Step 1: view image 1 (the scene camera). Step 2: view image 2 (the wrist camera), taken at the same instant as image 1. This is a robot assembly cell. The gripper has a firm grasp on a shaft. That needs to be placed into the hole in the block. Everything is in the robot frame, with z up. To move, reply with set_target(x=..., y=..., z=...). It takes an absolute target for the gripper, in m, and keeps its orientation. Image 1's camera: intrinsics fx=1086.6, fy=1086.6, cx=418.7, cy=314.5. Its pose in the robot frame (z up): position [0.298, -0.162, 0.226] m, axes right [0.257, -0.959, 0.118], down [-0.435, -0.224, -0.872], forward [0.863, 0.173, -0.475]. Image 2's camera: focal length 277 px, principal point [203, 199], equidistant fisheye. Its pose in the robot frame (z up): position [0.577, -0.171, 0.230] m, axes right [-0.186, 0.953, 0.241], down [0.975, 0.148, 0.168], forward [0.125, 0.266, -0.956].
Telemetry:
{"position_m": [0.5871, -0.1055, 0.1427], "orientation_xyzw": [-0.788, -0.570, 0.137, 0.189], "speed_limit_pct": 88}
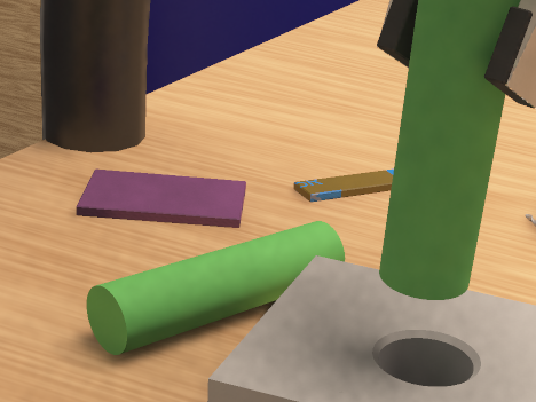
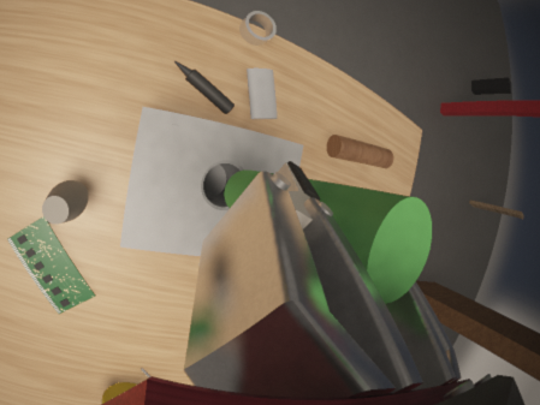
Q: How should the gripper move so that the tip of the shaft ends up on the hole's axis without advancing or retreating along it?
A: set_target(x=0.5867, y=-0.1099, z=0.1427)
